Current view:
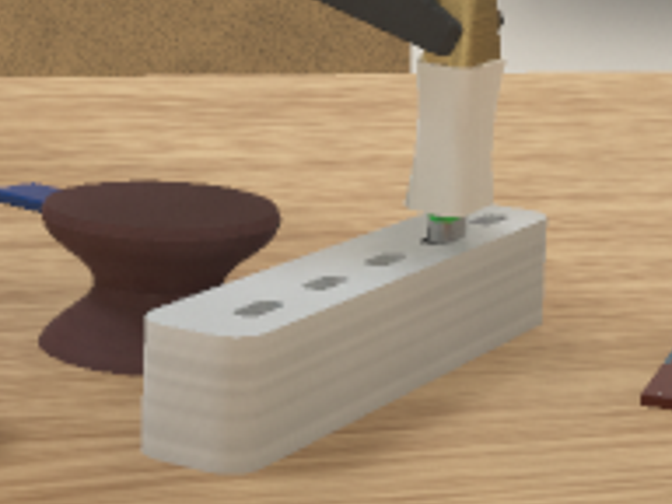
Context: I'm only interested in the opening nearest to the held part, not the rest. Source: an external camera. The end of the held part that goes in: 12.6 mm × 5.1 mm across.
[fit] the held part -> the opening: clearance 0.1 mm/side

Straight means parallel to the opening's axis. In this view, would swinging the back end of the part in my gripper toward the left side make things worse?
No
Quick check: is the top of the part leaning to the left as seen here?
No.
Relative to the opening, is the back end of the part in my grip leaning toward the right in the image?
Yes
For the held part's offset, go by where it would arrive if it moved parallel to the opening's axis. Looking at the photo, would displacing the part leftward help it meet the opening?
Yes
